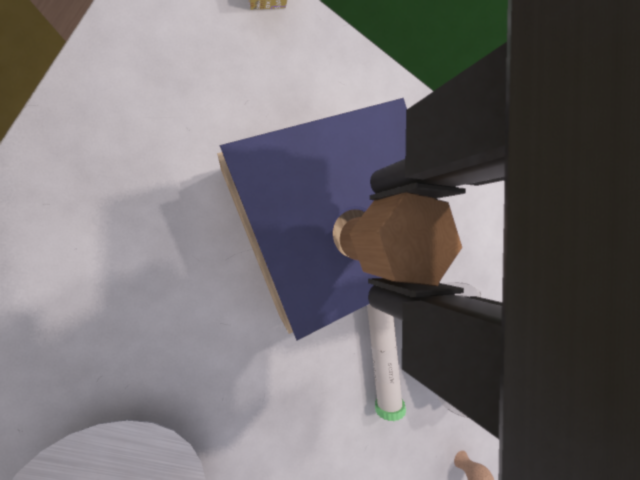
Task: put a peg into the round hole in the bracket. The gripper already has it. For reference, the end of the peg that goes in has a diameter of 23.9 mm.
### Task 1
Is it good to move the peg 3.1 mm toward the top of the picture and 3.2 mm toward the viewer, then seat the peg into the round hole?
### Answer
Not yet. That move goes the wrong way. Swing the peg's tail end 2 deg away from the viewer, pivoting on its tip. Shift the peg 3.1 mm toward the top of the picture and 3.2 mm away from the viewer. Then guide it straight in.

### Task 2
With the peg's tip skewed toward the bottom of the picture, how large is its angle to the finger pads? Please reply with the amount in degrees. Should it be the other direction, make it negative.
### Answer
0
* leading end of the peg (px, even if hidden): (358, 238)
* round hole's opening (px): (356, 233)
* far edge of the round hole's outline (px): (378, 233)
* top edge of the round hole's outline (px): (356, 209)
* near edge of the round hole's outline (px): (333, 233)
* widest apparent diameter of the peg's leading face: 35 px
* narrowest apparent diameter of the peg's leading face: 32 px
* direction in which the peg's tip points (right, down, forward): [-0.27, -0.01, 0.96]
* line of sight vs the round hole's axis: 26 deg
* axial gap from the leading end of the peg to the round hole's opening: 9.0 mm
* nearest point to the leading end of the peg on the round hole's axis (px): (363, 233)
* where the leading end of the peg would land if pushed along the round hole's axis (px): (351, 238)
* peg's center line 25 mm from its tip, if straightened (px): (382, 239)
